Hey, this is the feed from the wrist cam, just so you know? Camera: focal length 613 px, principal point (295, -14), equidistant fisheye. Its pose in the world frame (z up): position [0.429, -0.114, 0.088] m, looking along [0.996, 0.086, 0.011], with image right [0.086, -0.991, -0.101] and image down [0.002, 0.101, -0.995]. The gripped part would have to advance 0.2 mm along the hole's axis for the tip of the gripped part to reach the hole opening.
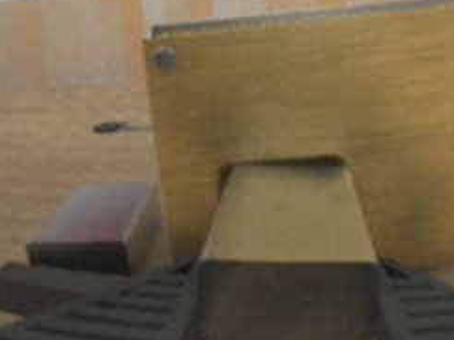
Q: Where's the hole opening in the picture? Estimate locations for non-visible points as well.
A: (283, 197)
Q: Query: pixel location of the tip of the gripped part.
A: (290, 197)
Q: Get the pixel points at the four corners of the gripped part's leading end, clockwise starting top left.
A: (231, 164), (349, 166), (347, 227), (231, 225)
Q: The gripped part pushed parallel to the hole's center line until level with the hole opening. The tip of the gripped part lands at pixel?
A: (290, 197)
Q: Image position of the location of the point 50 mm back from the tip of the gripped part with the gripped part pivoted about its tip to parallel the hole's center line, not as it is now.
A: (288, 284)
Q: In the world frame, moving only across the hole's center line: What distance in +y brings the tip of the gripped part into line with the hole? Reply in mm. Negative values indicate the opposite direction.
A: 2
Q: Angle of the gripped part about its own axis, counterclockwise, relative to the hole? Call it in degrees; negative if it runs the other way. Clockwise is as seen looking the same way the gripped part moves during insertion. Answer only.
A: -6.8
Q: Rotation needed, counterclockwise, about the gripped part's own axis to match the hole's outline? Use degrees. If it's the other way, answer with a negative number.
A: 6.8
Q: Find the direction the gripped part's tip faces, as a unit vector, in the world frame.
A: [1.00, 0.09, 0.00]
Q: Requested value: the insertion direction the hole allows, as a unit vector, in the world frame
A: [1.00, 0.09, 0.00]
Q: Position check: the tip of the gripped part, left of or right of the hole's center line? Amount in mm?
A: Right, 2 mm
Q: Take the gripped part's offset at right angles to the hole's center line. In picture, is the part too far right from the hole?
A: Yes
